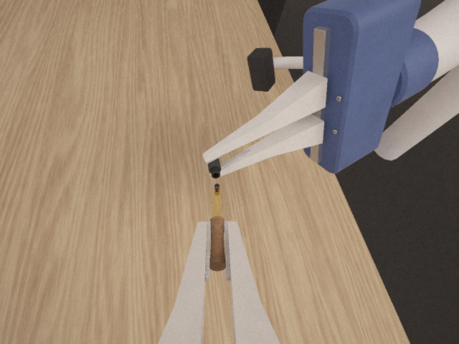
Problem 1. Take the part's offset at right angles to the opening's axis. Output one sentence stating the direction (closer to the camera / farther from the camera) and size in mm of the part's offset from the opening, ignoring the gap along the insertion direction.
The part is 3 mm farther from the camera.
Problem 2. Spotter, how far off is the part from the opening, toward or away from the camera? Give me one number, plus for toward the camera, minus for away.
-3 mm
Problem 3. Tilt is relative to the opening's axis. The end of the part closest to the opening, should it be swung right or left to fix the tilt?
It should be swung left.
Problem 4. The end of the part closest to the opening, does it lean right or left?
It leans right.
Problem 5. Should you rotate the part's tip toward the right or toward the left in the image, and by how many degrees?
Toward the left, 6°
